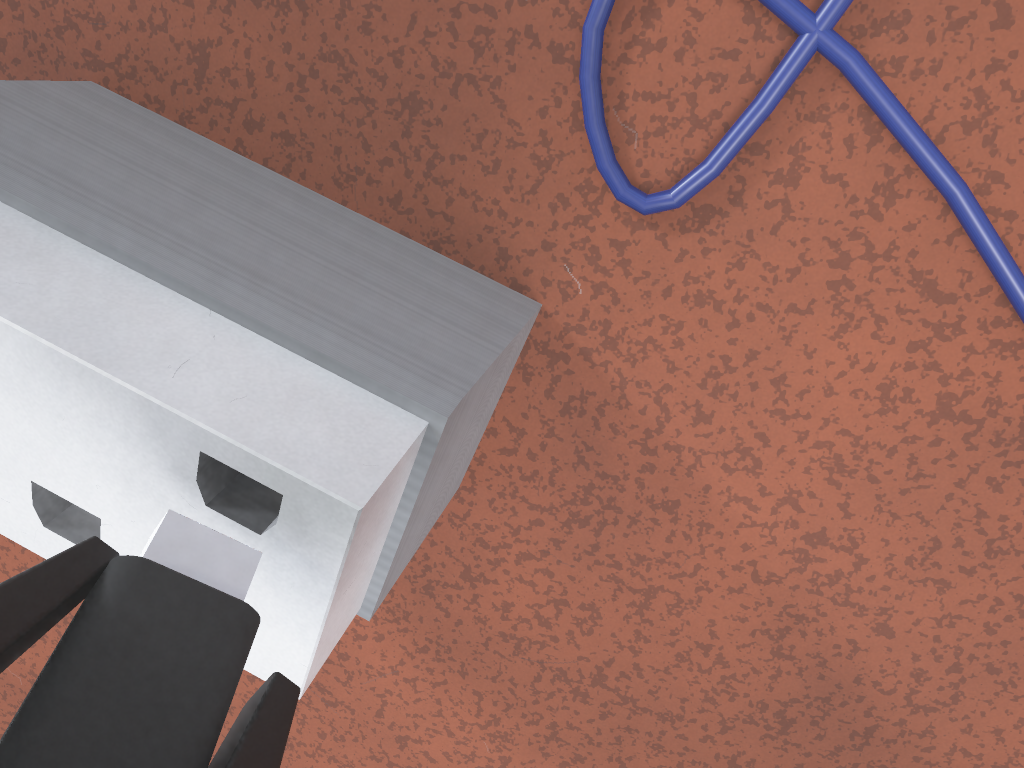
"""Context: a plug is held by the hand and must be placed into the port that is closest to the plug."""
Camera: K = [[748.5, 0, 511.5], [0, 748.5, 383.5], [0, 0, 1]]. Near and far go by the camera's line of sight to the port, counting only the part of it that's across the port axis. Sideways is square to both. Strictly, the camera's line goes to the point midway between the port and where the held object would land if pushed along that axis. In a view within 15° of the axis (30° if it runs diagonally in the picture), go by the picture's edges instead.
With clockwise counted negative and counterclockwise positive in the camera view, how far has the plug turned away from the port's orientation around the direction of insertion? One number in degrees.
-18°
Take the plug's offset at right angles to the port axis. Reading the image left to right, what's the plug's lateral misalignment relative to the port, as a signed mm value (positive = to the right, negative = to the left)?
+2 mm
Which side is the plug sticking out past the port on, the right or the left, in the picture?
right
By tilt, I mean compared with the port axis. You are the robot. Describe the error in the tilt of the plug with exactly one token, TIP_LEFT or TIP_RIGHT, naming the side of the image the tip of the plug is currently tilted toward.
TIP_LEFT
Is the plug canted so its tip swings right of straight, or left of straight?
Left
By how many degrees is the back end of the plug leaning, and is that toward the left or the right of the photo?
16°, toward the right.
